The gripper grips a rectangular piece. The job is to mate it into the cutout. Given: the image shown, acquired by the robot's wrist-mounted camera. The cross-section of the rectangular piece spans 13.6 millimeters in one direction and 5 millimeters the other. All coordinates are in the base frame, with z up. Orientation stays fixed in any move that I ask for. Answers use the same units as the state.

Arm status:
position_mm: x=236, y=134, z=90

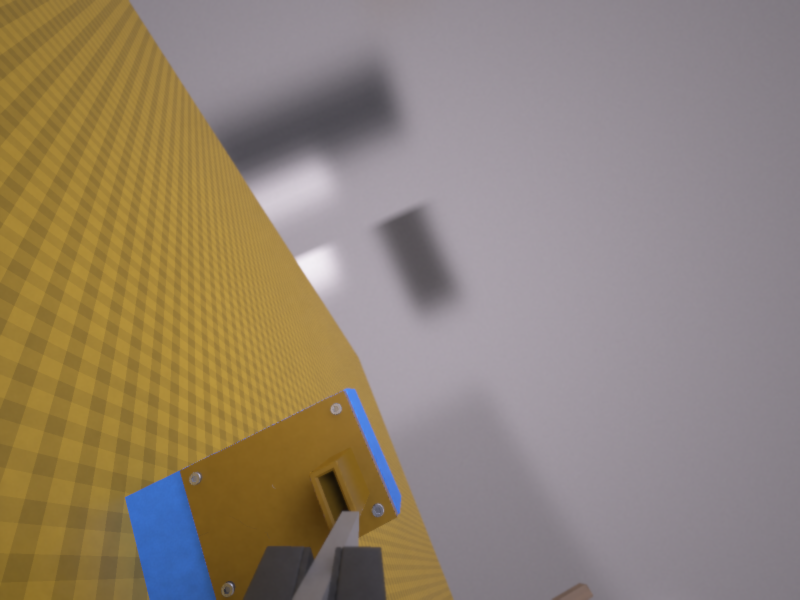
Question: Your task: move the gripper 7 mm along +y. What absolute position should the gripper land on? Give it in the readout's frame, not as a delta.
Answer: x=236, y=141, z=90
